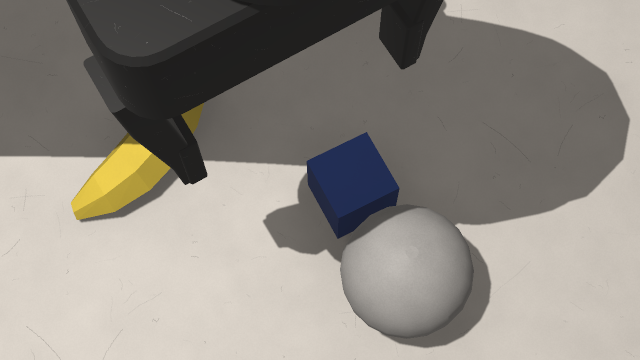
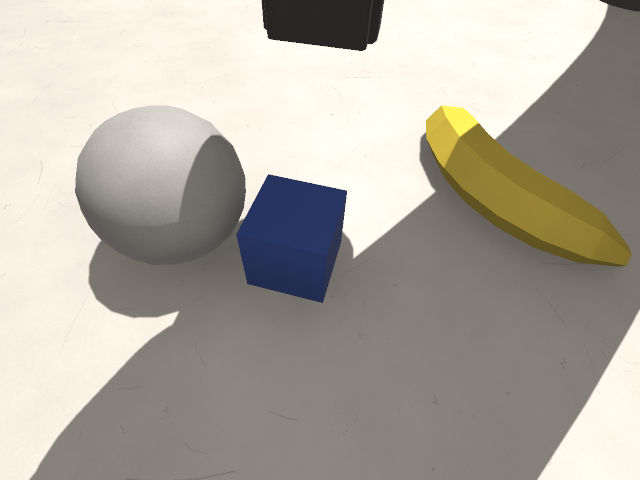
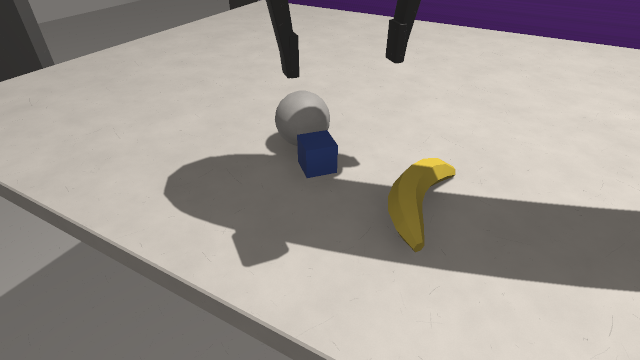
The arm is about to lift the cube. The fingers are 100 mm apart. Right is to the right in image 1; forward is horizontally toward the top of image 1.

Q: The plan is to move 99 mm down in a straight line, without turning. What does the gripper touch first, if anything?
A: Nothing
